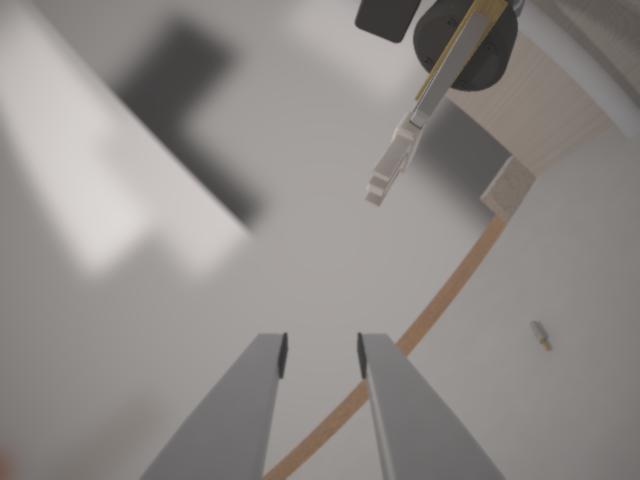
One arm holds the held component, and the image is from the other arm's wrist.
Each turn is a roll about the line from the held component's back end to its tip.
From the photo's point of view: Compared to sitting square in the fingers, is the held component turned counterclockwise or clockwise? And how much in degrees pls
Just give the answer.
Counterclockwise, 12°
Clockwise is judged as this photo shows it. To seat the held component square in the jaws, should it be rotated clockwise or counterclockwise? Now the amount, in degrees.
Clockwise, 12°
